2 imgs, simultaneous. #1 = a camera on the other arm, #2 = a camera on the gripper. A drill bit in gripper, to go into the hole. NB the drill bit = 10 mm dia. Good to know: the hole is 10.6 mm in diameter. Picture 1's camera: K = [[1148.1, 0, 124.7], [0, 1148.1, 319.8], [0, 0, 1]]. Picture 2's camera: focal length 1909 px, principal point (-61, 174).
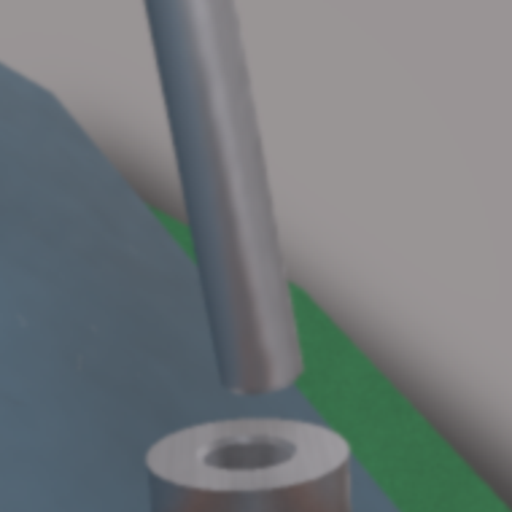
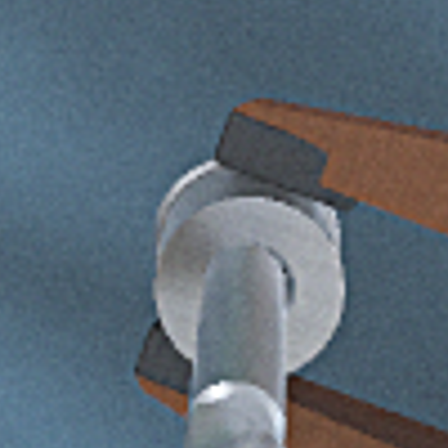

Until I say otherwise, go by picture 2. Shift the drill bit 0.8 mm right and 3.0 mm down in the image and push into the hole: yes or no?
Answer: No. Swing the drill bit's back end 7 degrees up in the image, pivoting on its leading end. Then make that move, and slide it straight in.
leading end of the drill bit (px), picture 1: (263, 383)
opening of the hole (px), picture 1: (246, 451)
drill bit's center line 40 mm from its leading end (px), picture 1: (199, 50)
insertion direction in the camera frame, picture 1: [0.08, 0.97, 0.23]
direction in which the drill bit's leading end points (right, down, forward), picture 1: [0.21, 0.95, 0.23]
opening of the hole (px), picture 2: (249, 289)
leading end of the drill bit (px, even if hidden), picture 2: (244, 279)
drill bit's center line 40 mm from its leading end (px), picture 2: (237, 399)
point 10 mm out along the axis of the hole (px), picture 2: (250, 306)
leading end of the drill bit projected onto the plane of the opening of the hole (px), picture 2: (243, 266)
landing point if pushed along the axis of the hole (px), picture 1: (267, 445)

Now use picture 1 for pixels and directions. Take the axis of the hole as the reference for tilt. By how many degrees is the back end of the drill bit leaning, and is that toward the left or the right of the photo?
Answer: 7°, toward the left.

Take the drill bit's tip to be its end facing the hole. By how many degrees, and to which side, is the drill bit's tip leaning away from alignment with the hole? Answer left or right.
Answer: 7 degrees, right
